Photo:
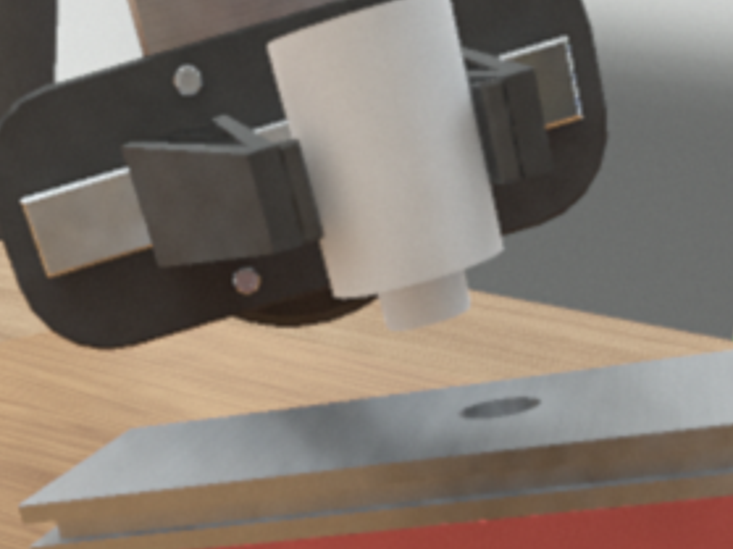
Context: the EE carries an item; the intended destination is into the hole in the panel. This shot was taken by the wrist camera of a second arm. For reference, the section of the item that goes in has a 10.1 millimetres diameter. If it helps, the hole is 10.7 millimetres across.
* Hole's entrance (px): [499, 407]

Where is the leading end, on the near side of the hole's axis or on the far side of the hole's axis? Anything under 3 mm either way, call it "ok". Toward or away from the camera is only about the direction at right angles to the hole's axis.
Near side

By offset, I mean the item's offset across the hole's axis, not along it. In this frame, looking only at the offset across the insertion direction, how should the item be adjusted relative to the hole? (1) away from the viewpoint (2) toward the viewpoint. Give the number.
1
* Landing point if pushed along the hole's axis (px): [446, 436]
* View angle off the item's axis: 81°
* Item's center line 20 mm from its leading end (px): [385, 139]
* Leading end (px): [429, 318]
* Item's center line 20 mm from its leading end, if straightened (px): [402, 135]
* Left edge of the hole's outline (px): [457, 414]

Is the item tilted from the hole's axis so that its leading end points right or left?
Right

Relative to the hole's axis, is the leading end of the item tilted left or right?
Right

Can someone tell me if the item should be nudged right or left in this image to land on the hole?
It should be nudged right.

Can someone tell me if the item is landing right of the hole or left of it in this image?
It's landing left of it.
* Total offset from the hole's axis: 12.9 mm
